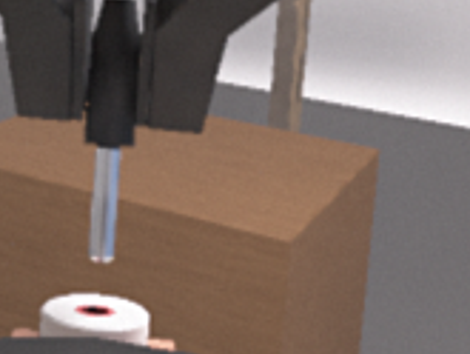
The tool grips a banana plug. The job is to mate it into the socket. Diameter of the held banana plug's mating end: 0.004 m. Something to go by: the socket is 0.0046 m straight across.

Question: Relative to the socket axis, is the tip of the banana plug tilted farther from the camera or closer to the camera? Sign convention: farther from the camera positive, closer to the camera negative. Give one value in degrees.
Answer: -5
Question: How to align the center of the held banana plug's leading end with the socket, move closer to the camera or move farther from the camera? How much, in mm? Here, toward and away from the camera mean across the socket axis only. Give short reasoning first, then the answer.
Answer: Tip at (100, 259), socket at (95, 310)
Gap along the axis ≈ 7.5 mm
Pushed straight in, it lands at (96, 307)
Its miss has a component of 3.4 px farther from the camera
Scale that way ≈ 1.92 px/mm
Offset = 3.4 / 1.92 = 1.8 mm
So: 1.8 mm closer
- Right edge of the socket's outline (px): (109, 311)
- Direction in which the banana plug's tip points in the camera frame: [-0.07, 0.99, -0.14]
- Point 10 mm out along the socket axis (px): (100, 246)
